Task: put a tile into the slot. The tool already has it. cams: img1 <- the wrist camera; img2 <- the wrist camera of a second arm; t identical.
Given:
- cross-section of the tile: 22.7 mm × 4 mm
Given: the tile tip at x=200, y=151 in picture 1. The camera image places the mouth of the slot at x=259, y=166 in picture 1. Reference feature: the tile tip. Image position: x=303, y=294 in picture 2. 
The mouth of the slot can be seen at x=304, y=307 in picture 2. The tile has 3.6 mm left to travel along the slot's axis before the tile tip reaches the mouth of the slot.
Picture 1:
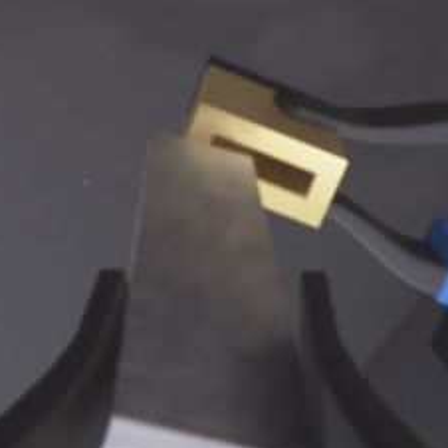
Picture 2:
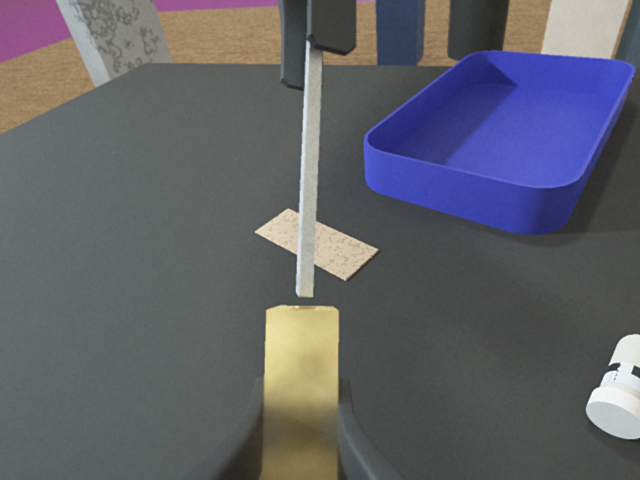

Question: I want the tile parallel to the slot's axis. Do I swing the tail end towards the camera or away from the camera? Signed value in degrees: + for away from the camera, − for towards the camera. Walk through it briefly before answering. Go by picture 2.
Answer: If it were straight, the tile would be seen about 90° from end-on
It's seen about 86° from end-on
Its tail end leans 90 - 86 = 4° towards the camera, so its tip points away from the camera
So: 4
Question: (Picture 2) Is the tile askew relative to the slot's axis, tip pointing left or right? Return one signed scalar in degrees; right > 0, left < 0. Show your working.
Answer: Tip at x=303, y=294
50 mm back along its center line: x=310, y=137
If it were straight, that would be at x=306, y=140
The difference has a component of 3.5 px right
At about 3.1 px/mm, that's 3.5 / 3.1 = 1.1 mm
Its tail end leans asin(1.1 / 50) = 1° that way, so its tip points left
So: -1
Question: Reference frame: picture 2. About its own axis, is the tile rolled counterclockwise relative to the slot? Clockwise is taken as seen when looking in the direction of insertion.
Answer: yes
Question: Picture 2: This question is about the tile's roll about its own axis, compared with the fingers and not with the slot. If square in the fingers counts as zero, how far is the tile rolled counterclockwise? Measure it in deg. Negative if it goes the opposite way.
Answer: -17
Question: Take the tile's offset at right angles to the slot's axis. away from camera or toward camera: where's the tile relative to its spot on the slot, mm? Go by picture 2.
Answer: away from camera, 14.0 mm
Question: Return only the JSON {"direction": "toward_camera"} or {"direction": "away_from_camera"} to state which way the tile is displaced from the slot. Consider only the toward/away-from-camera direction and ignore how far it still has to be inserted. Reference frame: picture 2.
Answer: {"direction": "away_from_camera"}
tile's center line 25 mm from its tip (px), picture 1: x=202, y=193
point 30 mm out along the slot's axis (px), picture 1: x=263, y=218
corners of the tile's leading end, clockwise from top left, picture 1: x=153, y=129, x=252, y=156, x=246, y=173, x=148, y=146
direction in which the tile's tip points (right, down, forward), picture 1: [-0.06, -0.15, 0.99]
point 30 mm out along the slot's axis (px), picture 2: x=306, y=201
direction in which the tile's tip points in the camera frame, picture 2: [-0.04, 1.00, -0.07]
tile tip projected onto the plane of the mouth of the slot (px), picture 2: x=303, y=306
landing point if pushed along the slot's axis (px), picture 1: x=201, y=146
